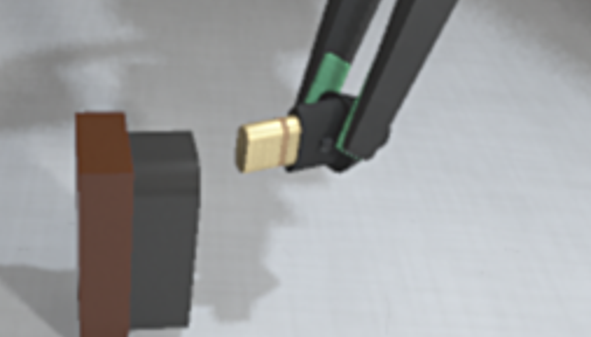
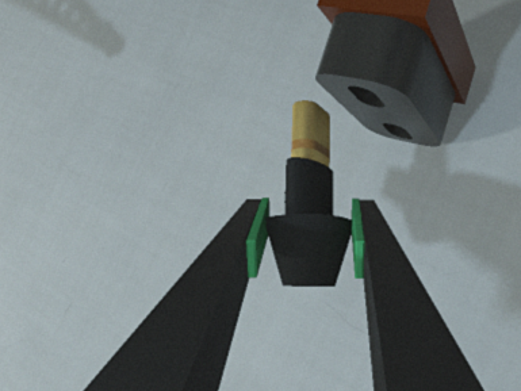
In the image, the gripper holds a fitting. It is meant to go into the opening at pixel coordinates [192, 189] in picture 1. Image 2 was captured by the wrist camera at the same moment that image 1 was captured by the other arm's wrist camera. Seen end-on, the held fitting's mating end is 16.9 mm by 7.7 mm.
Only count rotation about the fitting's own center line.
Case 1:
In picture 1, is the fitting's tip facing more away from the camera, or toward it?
toward

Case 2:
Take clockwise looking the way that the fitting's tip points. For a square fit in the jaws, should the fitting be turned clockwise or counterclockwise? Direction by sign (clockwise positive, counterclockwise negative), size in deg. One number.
+22

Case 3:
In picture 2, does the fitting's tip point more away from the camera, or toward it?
away
